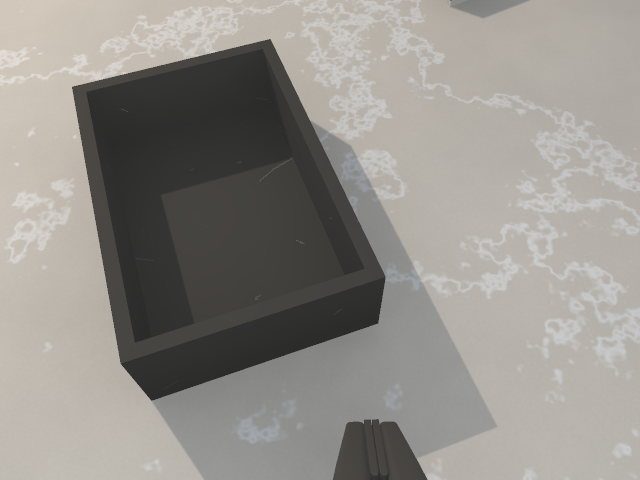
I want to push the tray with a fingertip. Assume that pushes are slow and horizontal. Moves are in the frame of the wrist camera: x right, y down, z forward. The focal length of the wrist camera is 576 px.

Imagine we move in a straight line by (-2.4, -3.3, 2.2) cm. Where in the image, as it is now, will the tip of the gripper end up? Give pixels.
(276, 302)

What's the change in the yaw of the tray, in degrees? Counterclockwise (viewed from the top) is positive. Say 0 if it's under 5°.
0

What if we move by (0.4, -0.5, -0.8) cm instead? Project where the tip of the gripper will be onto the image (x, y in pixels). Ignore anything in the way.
(393, 441)

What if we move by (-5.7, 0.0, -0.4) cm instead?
(127, 457)

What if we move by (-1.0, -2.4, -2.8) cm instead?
(333, 378)
